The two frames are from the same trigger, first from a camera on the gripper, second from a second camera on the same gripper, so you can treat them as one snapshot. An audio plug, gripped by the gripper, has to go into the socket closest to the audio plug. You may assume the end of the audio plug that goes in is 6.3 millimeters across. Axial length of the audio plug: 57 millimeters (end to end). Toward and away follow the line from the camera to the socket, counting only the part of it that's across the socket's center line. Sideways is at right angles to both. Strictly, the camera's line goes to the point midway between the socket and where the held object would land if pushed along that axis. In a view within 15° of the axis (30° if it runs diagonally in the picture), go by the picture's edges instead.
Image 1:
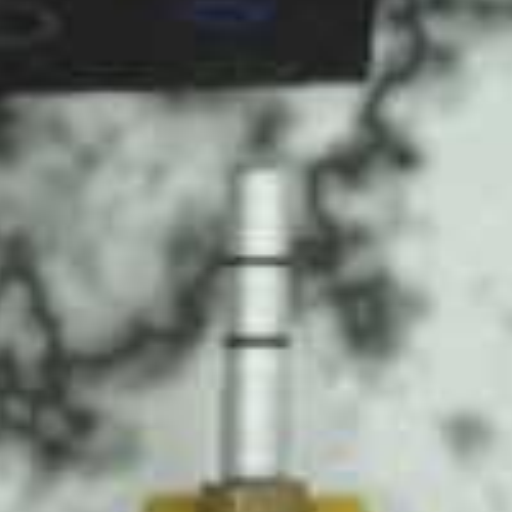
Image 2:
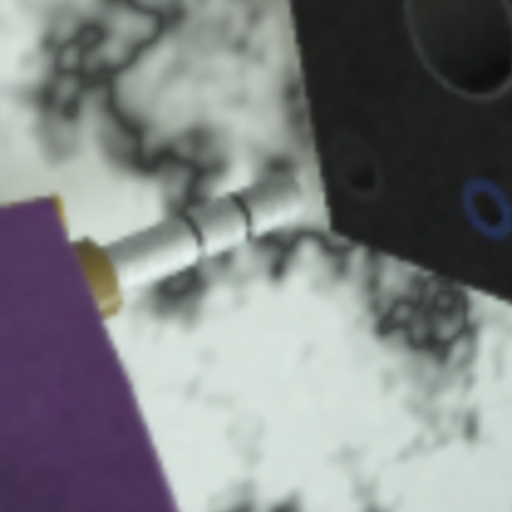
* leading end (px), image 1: (258, 165)
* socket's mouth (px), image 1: (244, 71)
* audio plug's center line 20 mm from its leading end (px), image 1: (255, 374)
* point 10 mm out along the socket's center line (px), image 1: (247, 173)
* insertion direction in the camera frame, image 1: [-0.04, -0.98, 0.19]
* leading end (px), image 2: (293, 193)
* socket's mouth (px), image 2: (356, 166)
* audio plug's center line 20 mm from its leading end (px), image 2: (167, 247)
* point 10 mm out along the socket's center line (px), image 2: (297, 194)
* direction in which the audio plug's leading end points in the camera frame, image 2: [0.86, -0.28, 0.42]
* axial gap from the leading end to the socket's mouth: 9 mm
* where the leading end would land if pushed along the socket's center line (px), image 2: (344, 168)
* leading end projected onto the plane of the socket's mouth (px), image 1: (256, 76)
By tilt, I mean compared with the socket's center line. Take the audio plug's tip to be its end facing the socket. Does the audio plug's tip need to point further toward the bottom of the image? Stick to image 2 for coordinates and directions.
No
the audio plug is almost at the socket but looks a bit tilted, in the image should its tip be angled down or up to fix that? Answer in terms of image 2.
its tip should be angled up.
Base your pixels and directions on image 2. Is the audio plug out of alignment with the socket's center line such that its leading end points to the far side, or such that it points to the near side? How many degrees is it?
1° to the far side
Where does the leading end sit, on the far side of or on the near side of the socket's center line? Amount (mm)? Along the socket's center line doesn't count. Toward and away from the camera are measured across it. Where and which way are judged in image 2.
3 mm to the far side
